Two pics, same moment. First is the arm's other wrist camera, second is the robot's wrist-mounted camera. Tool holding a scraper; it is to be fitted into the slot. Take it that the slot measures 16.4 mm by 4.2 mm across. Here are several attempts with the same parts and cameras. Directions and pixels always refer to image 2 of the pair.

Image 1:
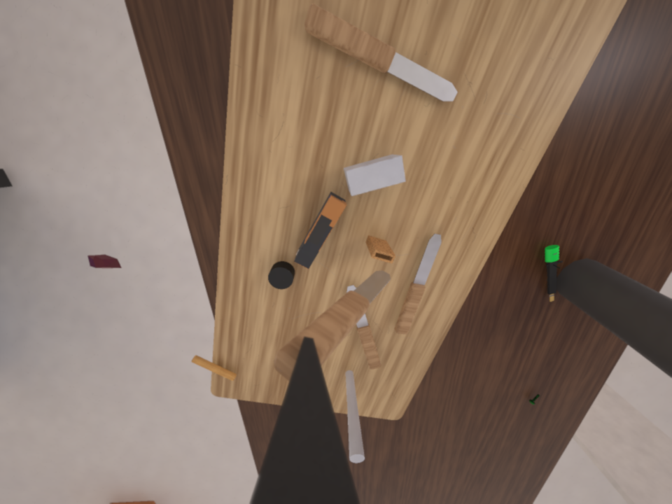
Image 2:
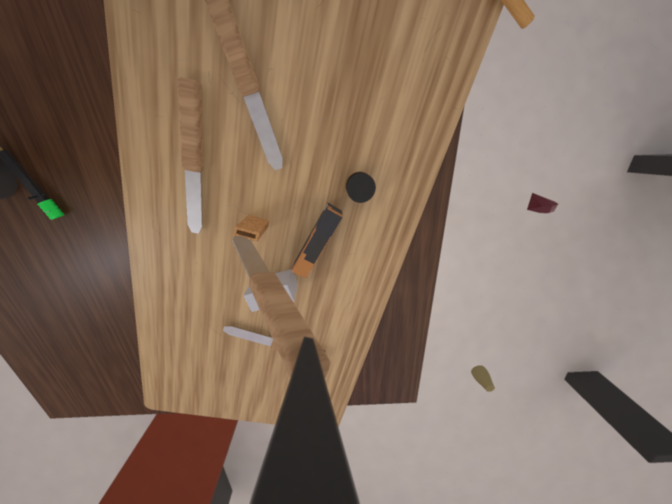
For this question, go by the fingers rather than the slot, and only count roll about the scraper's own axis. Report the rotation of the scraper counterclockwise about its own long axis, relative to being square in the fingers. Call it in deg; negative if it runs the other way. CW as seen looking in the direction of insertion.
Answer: -2

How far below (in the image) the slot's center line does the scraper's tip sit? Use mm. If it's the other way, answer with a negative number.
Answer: -5.4

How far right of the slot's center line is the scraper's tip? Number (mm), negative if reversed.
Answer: 2.1

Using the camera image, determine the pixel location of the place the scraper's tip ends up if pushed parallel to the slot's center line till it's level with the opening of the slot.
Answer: (247, 228)

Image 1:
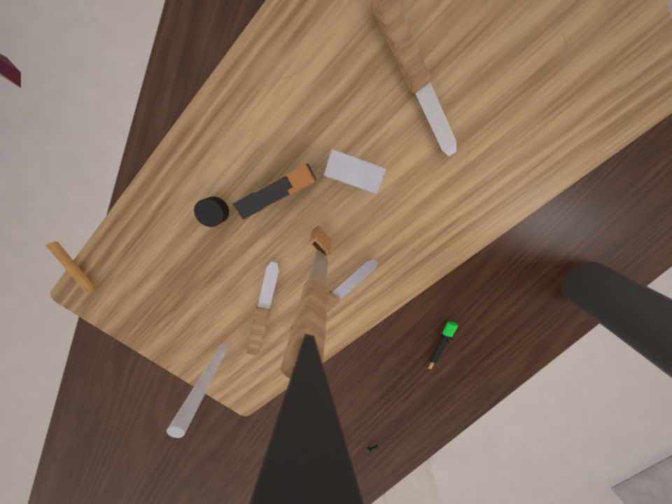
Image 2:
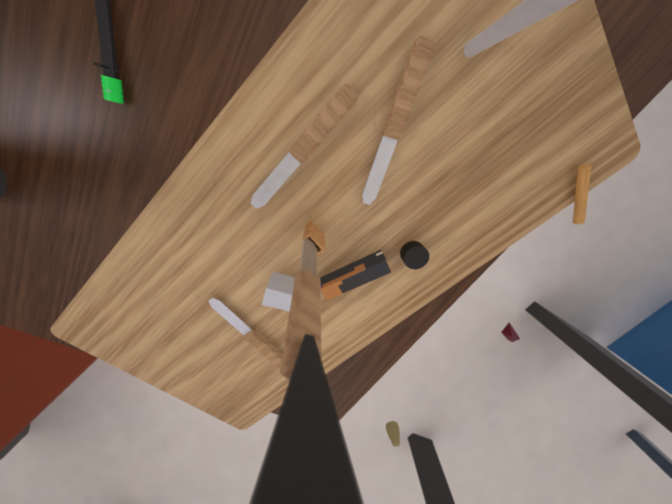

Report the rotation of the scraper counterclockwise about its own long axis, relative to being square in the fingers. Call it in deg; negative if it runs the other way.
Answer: -28

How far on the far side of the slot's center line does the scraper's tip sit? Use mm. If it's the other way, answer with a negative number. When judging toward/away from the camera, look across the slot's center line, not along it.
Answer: -3.3

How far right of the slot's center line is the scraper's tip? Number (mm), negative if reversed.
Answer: -3.1

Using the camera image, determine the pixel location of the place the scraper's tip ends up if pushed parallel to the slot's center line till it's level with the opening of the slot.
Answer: (310, 240)

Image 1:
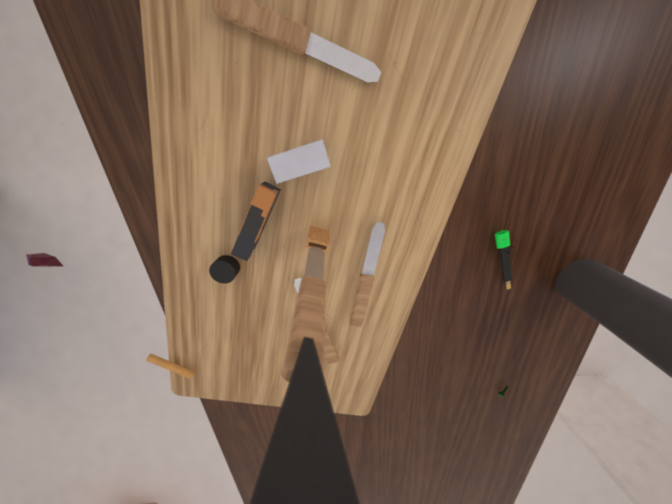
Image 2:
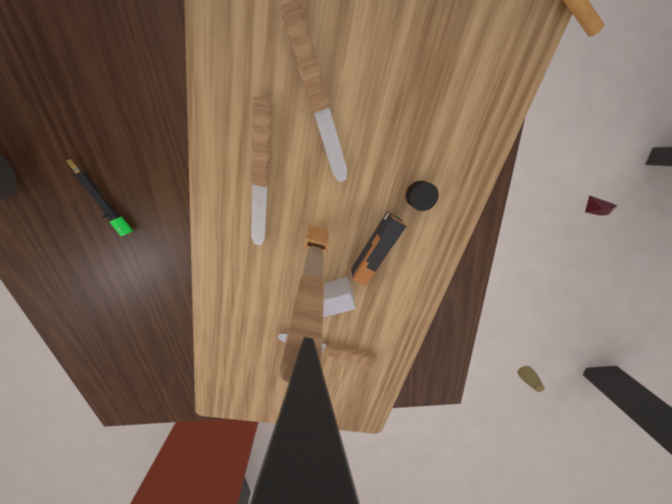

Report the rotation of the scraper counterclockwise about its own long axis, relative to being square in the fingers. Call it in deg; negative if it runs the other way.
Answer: 0

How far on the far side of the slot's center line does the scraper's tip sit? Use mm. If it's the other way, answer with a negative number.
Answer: 0.0

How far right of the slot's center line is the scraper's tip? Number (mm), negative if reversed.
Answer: 0.0

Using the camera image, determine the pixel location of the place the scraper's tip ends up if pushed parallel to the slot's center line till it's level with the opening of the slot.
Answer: (316, 245)

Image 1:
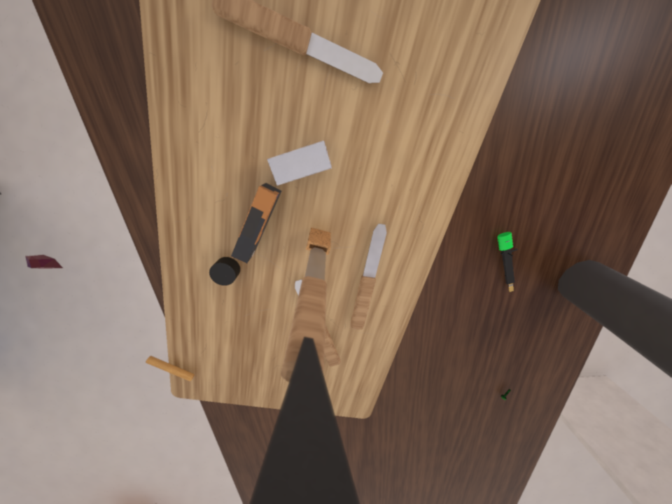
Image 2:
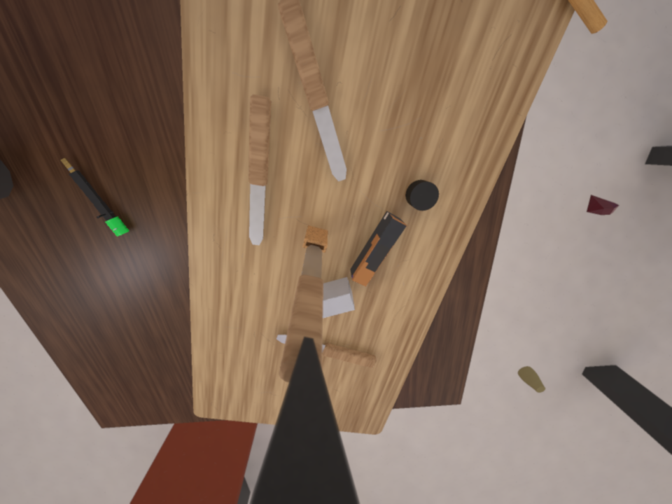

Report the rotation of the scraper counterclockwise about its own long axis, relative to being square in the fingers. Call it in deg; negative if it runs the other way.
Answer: 0

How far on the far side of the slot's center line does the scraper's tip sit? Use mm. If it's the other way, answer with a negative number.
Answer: -0.1

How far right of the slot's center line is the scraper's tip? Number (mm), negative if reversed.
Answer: -0.3

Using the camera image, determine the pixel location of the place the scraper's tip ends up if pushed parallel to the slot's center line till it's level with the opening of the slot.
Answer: (314, 245)

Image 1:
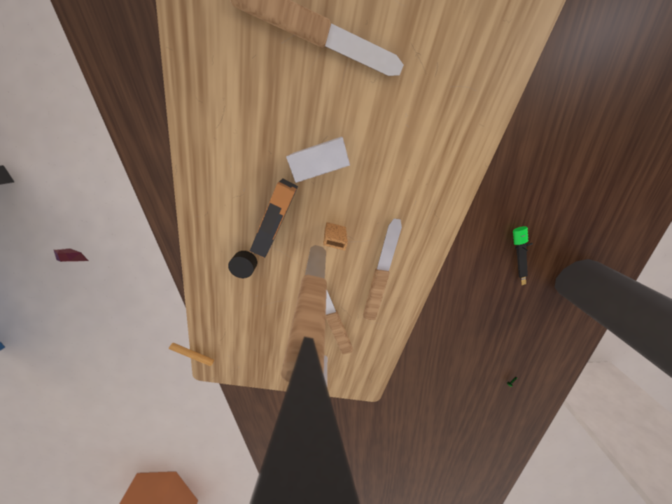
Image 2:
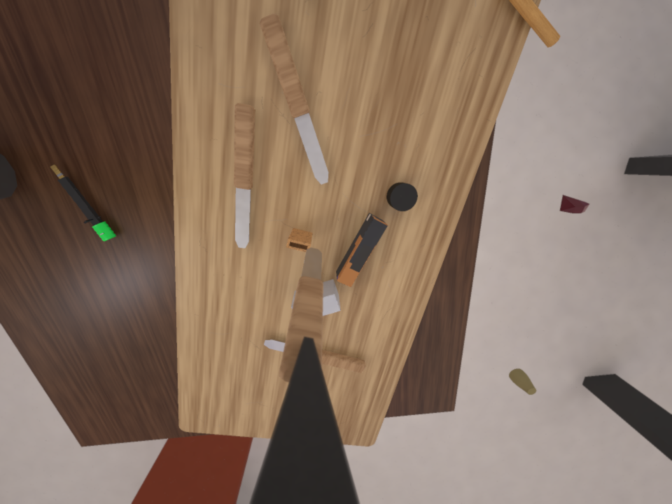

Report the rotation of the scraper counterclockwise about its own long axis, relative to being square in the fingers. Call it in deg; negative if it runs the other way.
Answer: 0

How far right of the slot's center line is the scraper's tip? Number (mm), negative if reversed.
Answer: 14.5

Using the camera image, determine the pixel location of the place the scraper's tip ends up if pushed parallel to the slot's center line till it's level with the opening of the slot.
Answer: (314, 246)
